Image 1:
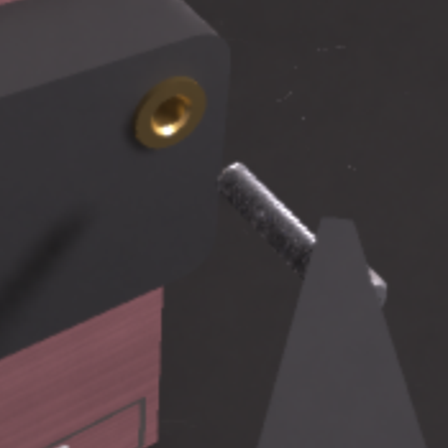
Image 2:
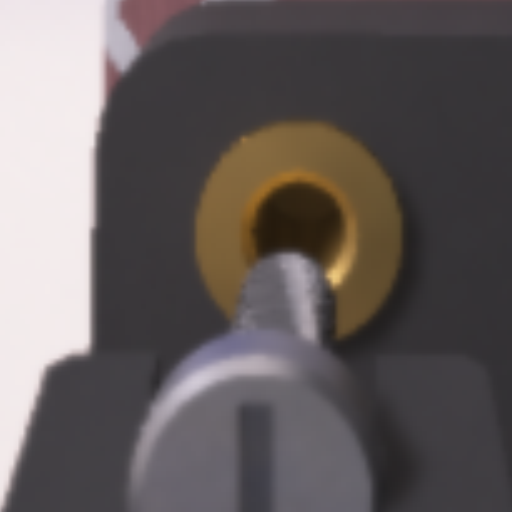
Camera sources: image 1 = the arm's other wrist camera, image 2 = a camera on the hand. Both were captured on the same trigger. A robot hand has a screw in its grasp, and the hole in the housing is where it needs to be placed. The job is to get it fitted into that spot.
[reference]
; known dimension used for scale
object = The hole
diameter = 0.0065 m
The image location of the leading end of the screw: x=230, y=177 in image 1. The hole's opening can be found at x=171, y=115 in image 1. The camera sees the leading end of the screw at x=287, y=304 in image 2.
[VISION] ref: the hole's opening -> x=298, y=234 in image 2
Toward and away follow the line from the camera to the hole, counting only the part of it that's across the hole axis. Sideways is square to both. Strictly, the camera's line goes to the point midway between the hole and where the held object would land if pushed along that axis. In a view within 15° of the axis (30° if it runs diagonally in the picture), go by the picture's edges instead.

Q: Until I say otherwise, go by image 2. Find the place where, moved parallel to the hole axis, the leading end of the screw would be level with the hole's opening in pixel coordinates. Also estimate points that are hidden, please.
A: x=297, y=235
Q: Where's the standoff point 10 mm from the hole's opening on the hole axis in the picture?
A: x=293, y=269
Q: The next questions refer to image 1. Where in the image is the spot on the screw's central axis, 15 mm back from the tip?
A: x=284, y=232
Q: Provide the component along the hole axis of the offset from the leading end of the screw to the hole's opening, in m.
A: 0.0183 m
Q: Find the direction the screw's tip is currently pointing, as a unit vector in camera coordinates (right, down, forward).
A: [-0.61, -0.60, 0.51]
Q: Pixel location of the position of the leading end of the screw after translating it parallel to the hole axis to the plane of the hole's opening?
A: x=171, y=115
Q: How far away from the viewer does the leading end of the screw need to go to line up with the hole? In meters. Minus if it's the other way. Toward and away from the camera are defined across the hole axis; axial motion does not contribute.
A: 0.0001
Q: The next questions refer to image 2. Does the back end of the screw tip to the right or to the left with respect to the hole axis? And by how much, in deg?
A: Left, 0.2°
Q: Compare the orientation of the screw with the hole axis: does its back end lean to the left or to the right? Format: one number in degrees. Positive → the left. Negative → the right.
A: 0.2
